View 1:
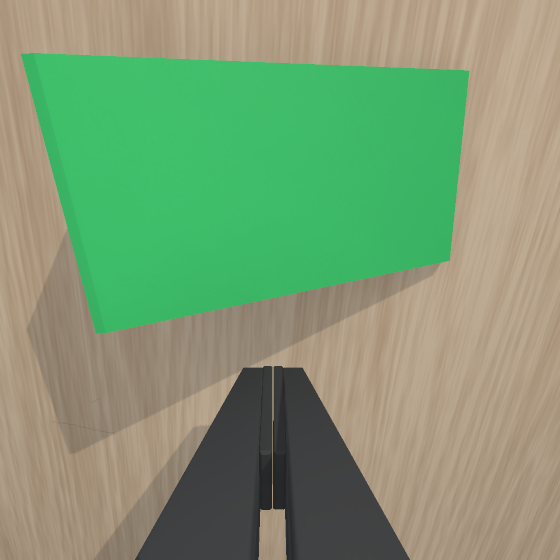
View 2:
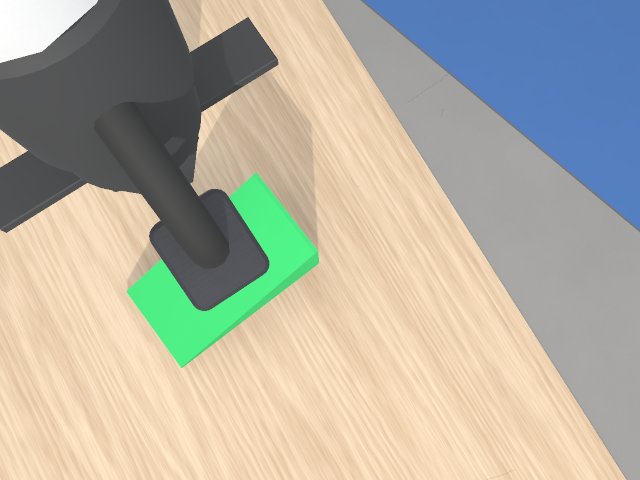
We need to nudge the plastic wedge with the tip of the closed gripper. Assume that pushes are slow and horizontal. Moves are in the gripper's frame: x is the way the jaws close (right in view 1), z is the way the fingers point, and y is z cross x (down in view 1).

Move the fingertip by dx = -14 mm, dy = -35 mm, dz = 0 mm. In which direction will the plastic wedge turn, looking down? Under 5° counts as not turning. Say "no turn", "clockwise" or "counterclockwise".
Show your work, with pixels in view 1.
The push goes from (272, 389) to (214, 266).
In view 1, it goes mostly up.
The center of mass is at (248, 190).
The push's line passes left of the center of mass.
Pushing up, left of the center of mass, turns it clockwise.
Answer: clockwise
